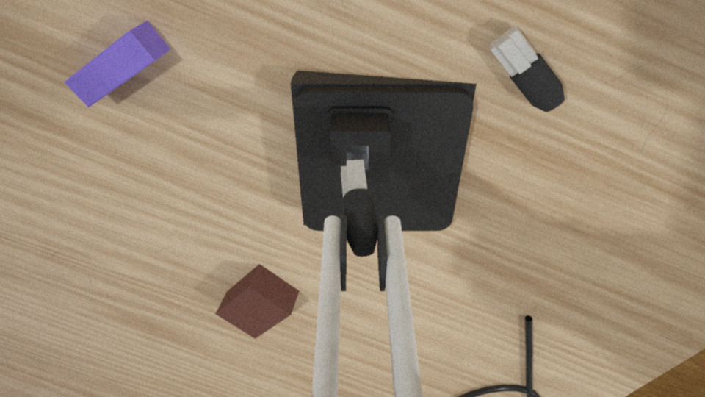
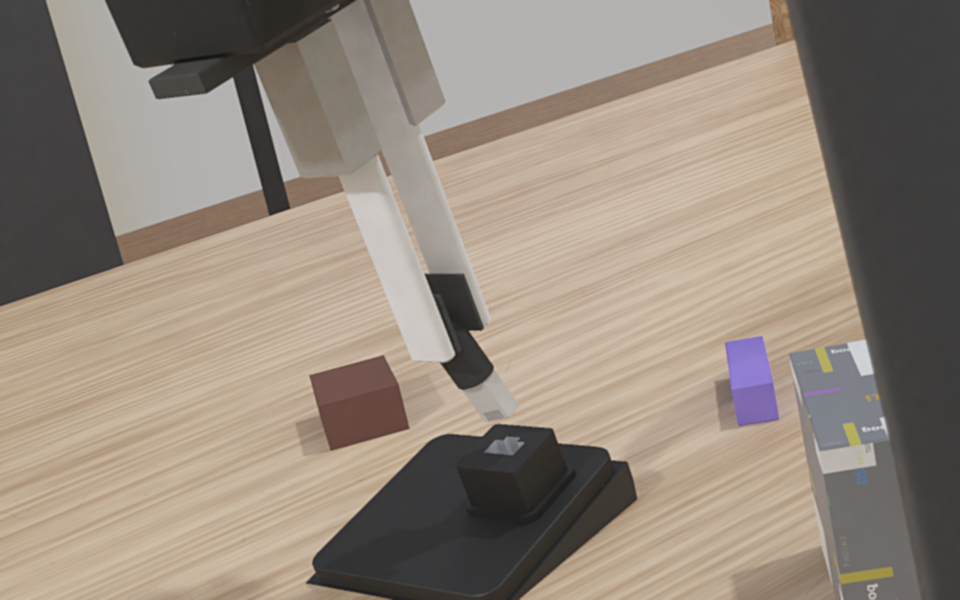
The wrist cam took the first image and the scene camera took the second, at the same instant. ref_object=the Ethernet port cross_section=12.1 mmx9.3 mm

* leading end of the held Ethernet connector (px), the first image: [354, 169]
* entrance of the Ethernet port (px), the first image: [360, 158]
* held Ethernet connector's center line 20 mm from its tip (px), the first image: [359, 209]
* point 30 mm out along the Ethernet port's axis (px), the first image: [361, 202]
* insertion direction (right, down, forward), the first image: [0.00, -0.62, 0.78]
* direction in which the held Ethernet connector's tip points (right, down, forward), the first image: [-0.09, -0.80, 0.60]
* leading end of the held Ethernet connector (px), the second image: [502, 414]
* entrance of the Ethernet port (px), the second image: [504, 447]
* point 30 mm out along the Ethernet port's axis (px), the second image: [474, 370]
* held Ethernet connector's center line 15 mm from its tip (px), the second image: [477, 378]
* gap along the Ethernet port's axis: 12 mm
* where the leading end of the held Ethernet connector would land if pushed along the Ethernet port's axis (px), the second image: [513, 443]
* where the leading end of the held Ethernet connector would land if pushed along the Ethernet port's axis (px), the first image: [354, 153]
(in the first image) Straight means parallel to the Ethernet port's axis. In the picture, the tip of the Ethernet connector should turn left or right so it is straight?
right
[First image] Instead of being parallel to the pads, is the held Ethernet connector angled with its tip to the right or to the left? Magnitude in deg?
left, 5 degrees
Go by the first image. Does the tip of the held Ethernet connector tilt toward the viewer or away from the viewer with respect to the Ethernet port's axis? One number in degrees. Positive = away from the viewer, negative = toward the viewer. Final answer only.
-15
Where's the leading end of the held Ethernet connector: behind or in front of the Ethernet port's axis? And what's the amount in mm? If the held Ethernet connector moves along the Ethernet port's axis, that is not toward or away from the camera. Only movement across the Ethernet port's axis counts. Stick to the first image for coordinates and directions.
in front, 2 mm
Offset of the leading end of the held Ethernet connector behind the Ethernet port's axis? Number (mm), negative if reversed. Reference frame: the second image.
0
